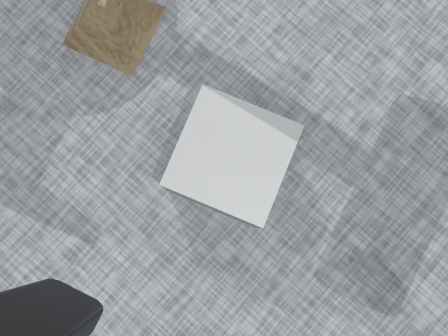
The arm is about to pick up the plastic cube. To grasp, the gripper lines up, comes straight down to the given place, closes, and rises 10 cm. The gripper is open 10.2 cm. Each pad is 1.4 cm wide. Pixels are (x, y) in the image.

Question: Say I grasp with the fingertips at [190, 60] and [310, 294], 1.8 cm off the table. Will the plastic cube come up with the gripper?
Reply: Yes
